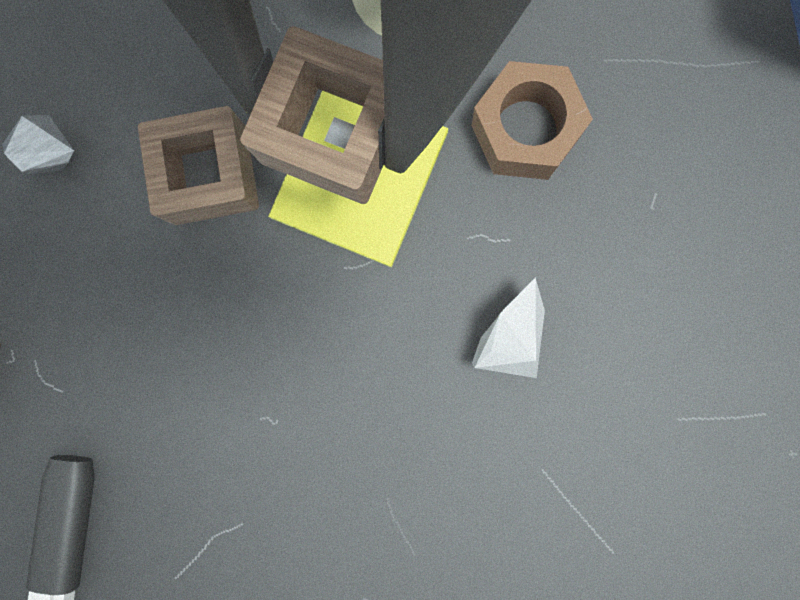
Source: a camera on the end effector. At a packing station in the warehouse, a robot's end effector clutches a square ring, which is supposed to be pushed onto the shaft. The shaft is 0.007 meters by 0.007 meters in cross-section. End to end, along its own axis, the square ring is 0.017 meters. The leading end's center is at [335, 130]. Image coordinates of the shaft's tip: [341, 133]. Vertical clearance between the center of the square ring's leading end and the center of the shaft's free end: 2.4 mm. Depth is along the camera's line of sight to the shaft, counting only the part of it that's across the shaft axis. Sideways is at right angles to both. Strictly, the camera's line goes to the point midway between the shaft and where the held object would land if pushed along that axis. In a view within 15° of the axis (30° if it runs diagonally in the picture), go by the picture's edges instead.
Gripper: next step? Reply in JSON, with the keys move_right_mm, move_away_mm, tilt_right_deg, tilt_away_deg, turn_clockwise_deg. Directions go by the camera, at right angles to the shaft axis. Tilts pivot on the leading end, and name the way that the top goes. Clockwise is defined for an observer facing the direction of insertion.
{"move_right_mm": 1.1, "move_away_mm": -0.5, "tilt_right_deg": 0, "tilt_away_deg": 0, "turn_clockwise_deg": 0}
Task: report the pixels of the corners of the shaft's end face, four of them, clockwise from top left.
[334, 116], [358, 126], [348, 150], [324, 140]
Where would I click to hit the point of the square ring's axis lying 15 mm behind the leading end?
[325, 109]
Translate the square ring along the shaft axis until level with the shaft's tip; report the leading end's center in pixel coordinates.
[336, 133]
